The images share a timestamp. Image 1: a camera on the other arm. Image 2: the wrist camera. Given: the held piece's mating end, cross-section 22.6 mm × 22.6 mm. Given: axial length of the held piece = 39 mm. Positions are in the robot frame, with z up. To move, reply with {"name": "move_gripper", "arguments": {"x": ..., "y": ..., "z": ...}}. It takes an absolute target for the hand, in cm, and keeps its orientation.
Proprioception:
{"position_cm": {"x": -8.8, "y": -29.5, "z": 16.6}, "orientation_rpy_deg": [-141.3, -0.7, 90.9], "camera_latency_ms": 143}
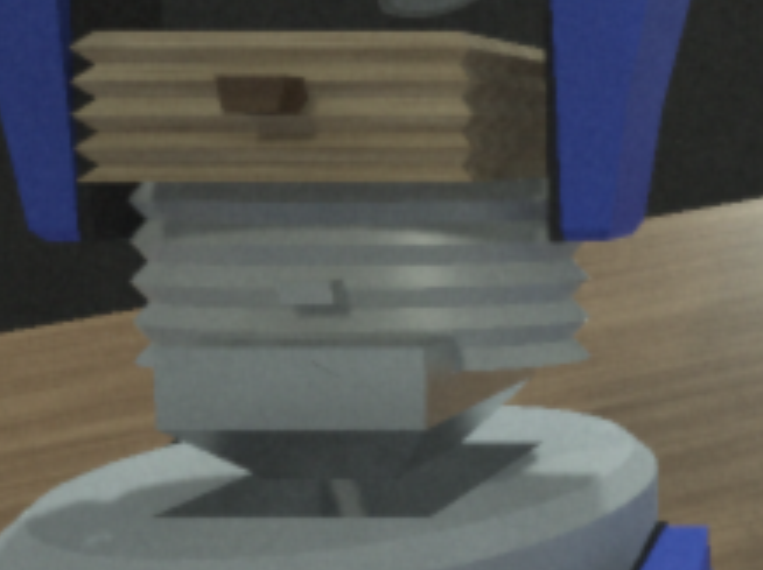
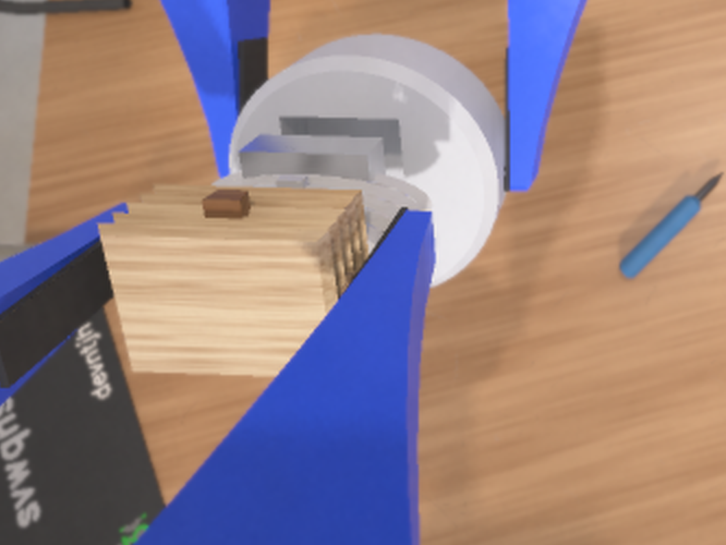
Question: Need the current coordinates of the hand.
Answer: {"x": -8.8, "y": -29.5, "z": 16.6}
